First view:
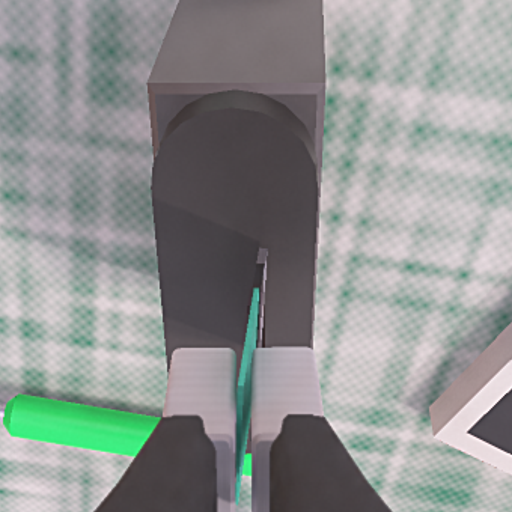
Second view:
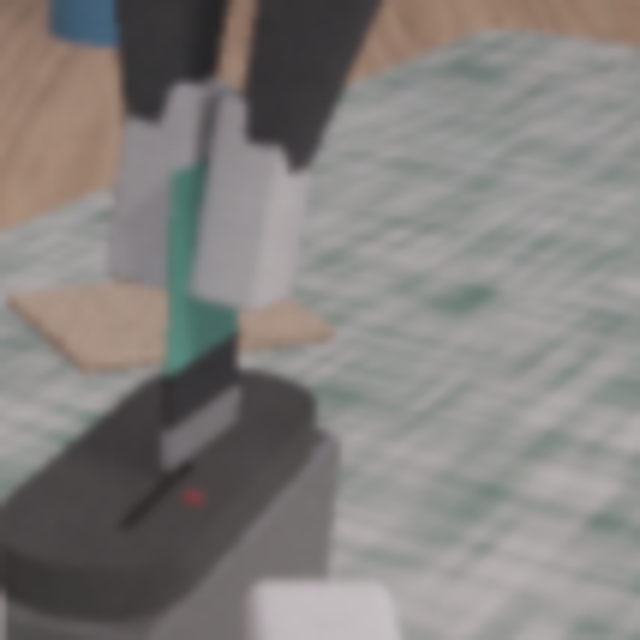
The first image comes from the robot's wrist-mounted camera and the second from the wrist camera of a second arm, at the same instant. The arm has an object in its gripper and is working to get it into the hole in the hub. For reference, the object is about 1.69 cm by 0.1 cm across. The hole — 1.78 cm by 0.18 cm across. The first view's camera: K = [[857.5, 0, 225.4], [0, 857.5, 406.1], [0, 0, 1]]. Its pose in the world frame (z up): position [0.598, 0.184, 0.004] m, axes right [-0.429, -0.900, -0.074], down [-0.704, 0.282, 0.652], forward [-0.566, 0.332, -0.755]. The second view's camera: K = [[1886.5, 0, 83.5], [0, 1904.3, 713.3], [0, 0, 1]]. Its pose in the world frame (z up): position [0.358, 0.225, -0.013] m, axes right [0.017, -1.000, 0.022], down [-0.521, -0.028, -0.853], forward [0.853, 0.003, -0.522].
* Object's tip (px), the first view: (259, 305)
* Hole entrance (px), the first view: (256, 359)
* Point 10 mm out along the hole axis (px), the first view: (252, 404)
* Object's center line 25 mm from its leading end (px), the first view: (241, 423)
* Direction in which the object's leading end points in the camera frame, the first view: [0.11, -0.62, 0.78]
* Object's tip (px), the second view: (199, 443)
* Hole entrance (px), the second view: (155, 492)
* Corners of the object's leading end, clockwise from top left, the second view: (160, 468), (228, 418), (236, 420), (169, 470)
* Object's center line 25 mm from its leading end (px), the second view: (208, 200)
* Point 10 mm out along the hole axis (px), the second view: (160, 398)
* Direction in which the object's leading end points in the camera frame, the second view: [-0.01, 0.88, 0.47]
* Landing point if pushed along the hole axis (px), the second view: (199, 456)
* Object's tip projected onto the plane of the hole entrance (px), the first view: (260, 299)

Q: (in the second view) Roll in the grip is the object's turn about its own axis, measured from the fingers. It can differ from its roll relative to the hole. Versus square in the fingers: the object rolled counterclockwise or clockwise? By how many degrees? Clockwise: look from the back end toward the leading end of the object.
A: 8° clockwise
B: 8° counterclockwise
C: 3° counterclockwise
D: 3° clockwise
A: D

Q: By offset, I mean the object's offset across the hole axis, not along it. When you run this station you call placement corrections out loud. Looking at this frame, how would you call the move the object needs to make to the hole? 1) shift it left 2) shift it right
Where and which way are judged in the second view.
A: 1

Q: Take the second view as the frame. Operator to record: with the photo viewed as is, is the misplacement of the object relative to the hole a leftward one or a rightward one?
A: Rightward

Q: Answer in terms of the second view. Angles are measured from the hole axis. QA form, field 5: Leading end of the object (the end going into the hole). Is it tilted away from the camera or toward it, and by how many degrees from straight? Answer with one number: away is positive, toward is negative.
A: -3°

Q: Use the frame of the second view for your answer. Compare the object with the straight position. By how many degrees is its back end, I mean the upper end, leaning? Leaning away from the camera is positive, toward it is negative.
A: +3°

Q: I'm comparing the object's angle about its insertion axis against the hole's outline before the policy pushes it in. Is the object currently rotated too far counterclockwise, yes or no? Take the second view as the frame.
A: No.

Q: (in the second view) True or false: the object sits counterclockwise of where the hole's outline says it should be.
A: False.

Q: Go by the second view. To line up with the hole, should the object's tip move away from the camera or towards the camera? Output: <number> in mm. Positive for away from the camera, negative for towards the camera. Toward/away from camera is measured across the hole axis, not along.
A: -9

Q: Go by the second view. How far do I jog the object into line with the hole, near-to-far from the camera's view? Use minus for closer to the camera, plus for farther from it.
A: -9 mm

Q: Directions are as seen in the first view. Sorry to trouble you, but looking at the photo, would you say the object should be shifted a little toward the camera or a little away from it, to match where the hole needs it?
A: away

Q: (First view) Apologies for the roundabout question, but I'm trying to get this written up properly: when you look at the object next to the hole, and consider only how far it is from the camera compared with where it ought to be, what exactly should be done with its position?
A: Move it farther from the camera
